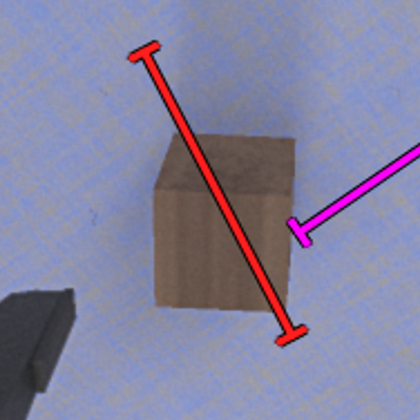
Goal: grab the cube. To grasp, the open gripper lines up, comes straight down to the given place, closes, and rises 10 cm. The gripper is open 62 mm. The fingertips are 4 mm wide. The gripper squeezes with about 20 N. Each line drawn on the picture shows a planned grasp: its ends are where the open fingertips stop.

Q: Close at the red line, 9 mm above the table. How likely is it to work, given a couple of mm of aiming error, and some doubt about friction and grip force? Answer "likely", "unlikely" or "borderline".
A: likely
